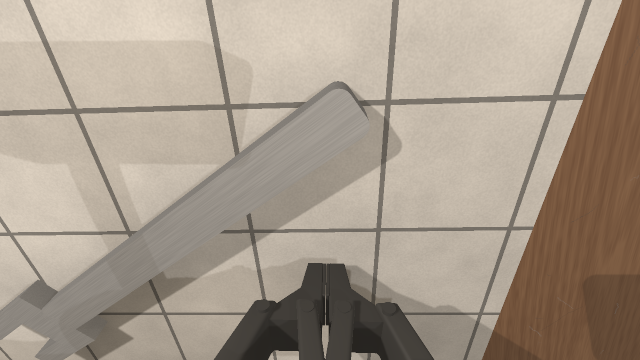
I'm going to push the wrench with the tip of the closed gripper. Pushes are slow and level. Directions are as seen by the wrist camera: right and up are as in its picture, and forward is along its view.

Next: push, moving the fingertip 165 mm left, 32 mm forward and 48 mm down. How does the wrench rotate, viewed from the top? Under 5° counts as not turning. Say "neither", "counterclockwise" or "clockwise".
clockwise

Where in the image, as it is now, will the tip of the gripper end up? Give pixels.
(13, 349)

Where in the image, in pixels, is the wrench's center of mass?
(134, 261)

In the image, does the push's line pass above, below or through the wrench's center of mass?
Below it

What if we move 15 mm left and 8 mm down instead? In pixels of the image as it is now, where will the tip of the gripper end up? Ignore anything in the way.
(290, 297)

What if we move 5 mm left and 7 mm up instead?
(314, 262)

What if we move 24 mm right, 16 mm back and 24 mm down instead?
(391, 356)
